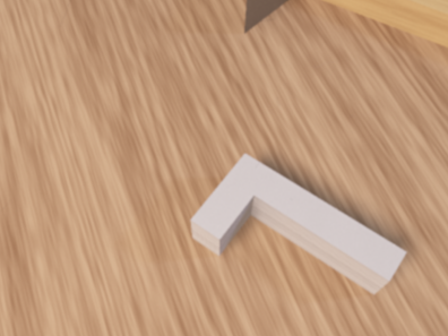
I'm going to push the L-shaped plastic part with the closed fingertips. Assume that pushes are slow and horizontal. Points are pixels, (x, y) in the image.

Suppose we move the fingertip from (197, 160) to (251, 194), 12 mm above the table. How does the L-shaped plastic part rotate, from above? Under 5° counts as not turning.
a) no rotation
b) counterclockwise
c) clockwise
a
